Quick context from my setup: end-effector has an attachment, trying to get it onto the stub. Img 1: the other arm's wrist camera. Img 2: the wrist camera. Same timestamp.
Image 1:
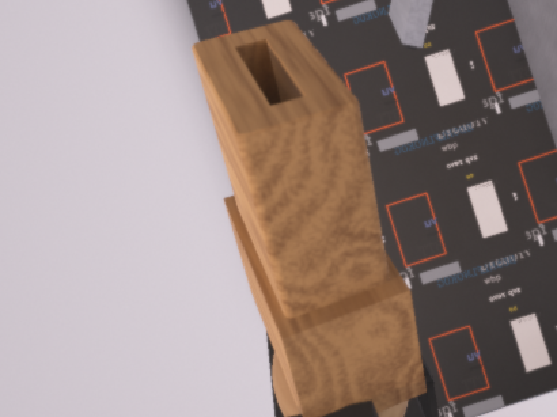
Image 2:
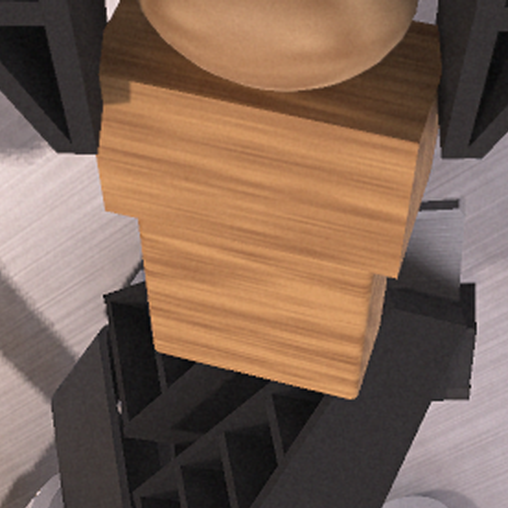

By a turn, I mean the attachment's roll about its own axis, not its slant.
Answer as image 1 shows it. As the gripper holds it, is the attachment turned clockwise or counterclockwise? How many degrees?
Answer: 16.0° counterclockwise
